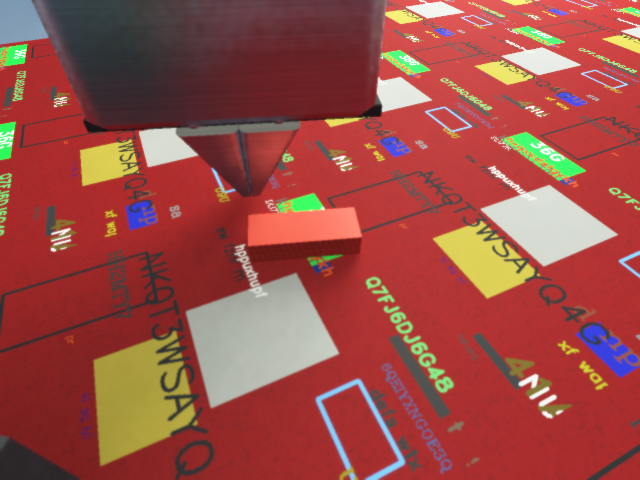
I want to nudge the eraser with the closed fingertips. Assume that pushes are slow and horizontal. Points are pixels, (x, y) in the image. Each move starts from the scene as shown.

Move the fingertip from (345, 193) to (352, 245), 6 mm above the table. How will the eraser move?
It slides, and turns clockwise by about 45° (seen from above).

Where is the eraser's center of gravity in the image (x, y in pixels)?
(303, 234)

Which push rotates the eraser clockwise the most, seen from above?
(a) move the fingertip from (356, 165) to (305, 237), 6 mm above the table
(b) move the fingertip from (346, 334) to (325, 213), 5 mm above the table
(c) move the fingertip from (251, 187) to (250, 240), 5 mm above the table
(a)
